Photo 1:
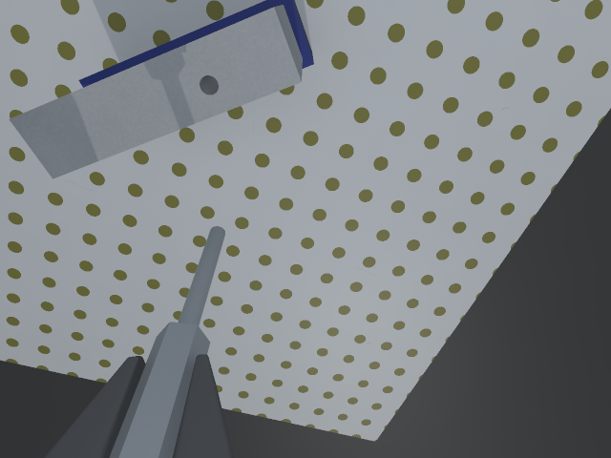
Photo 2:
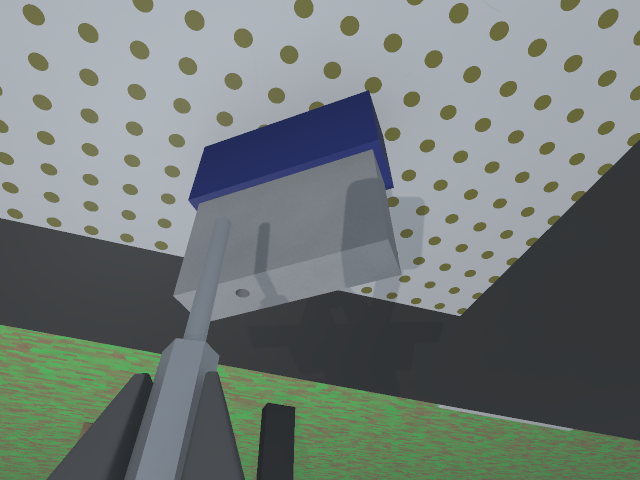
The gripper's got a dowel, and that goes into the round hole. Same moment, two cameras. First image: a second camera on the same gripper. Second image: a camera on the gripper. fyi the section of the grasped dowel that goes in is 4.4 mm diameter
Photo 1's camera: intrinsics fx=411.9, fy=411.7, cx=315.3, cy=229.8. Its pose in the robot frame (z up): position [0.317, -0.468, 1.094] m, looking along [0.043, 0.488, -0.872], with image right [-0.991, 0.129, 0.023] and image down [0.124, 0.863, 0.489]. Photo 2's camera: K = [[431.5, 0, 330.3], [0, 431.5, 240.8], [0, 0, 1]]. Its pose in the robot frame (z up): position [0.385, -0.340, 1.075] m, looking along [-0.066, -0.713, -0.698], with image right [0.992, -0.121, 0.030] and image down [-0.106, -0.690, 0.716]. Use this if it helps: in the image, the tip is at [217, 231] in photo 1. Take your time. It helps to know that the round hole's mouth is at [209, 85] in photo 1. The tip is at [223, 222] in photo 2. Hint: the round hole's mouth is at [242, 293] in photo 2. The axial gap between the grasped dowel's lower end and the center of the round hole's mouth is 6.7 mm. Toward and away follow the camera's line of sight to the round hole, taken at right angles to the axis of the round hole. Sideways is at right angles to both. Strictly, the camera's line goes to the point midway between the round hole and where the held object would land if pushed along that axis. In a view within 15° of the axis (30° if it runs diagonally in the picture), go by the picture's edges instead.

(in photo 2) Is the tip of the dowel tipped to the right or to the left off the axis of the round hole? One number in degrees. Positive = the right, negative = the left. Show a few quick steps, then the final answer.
Tip at [223, 222]
50 mm back along its center line: [179, 402]
If it were straight, that would be at [183, 410]
The difference has a component of 4.9 px to the left
At about 5.79 px/mm, that's 4.9 / 5.79 = 0.8 mm
Its back end leans asin(0.8 / 50) = 1° that way, so its tip points to the right
=> 1

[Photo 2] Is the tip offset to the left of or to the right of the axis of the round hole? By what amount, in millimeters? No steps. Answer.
Left, 8.9 mm

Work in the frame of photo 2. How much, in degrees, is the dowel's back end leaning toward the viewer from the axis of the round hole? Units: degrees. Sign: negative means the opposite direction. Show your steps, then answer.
Tip at [223, 222]
50 mm back along its center line: [179, 402]
If it were straight, that would be at [183, 410]
The difference has a component of 7.4 px toward the viewer
At about 2.32 px/mm, that's 7.4 / 2.32 = 3.2 mm
Its back end leans asin(3.2 / 50) = 4° that way, so its tip points away from the viewer
=> 4

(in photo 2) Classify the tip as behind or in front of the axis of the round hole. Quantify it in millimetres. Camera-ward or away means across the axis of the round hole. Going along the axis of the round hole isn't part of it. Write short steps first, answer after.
Photo 2: tip at [223, 222], round hole at [242, 293]
Photo 1: tip at [217, 231], round hole at [209, 85]
Let g be the gap along the axis, d the offset away from photo 2's camera, and s the offset to the right in photo 2
s ≈ -8.9 mm
In photo 2 it looks -17.7 mm out along the axis: 0.8 g + 0.6 d + 0.02 s = -17.7
In photo 1 it looks 25.6 mm out along the axis: 0.27 g - 0.76 d + 0.58 s = 25.6
Solving: g = 6.7 mm, d = -38.1 mm
=> In front, 38.1 mm
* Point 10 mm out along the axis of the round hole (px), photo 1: [200, 93]
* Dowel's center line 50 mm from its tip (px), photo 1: [170, 381]
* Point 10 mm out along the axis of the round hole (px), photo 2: [239, 318]
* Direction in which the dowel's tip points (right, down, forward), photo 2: [-0.03, -0.67, 0.74]
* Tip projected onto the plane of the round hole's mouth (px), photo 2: [226, 206]
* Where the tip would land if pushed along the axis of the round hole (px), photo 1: [222, 221]

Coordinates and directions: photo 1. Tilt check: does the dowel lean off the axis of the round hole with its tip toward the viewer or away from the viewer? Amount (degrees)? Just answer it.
Toward, 3 degrees

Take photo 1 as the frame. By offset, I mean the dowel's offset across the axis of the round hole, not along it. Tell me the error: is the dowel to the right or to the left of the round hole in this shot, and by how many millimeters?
To the right, 20.4 millimeters

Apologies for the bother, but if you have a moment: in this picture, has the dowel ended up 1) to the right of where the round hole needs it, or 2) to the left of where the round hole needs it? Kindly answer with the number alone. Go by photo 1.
1
